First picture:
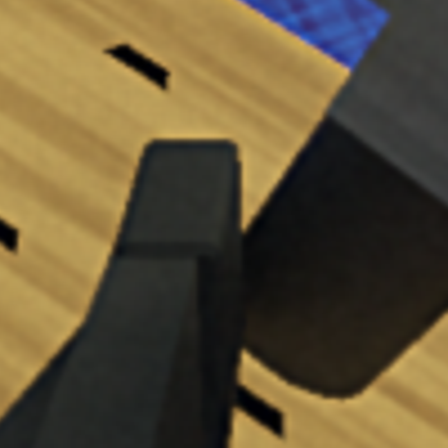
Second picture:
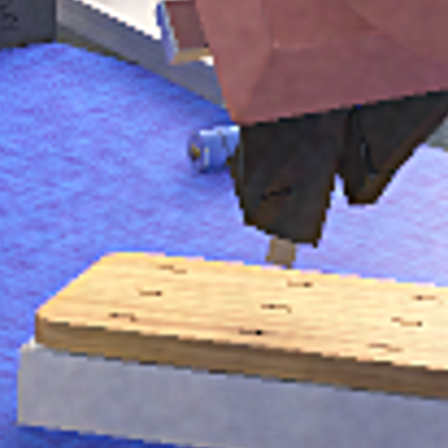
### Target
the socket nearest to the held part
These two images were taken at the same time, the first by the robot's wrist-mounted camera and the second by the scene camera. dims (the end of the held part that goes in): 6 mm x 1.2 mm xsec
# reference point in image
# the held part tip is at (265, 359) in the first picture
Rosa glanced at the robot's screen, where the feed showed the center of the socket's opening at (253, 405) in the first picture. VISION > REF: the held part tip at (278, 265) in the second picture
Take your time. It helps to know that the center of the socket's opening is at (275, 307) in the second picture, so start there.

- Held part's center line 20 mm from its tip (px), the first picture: (346, 266)
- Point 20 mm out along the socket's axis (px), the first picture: (281, 289)
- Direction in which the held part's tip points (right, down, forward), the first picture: [-0.30, 0.45, 0.84]
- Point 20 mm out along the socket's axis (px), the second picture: (281, 211)
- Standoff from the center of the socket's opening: 9 mm
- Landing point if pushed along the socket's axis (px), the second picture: (276, 307)
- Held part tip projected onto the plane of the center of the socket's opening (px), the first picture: (254, 407)
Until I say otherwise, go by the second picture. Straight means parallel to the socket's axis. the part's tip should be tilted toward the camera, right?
yes
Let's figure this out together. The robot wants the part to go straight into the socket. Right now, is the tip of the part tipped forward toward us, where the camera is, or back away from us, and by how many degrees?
Back away from us, 3 degrees.
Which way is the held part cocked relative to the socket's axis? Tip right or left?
Left
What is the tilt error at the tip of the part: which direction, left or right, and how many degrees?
Left, 11°
